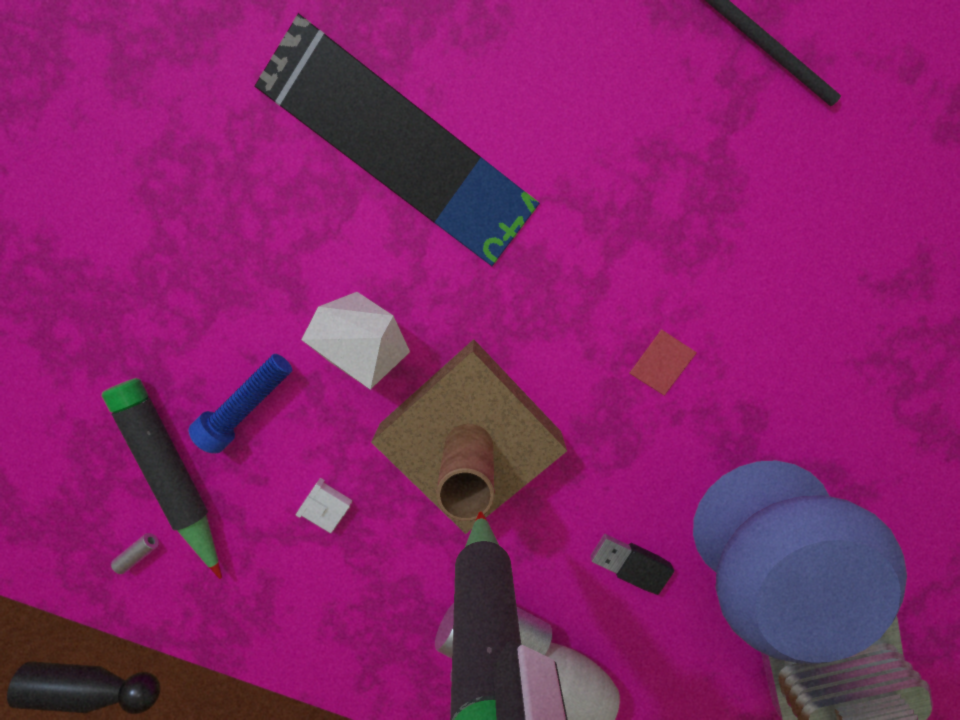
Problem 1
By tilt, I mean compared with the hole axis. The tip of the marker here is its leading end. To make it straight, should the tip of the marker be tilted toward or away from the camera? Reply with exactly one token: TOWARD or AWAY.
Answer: TOWARD
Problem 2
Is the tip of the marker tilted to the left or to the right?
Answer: The tip is tilted to the left.
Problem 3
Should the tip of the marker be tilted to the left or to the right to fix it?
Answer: The tip should be tilted to the right.
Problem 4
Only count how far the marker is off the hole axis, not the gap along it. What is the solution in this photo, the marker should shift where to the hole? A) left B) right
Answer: A
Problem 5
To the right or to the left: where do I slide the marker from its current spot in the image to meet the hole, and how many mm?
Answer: To the left, 5.0 mm
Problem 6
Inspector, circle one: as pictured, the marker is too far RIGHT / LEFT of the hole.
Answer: Right
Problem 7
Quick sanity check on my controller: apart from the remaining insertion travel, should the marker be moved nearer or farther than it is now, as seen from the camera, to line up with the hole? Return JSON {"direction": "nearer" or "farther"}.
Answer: {"direction": "nearer"}
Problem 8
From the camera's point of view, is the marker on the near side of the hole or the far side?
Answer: The far side.
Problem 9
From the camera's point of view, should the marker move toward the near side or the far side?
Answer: Toward the near side.
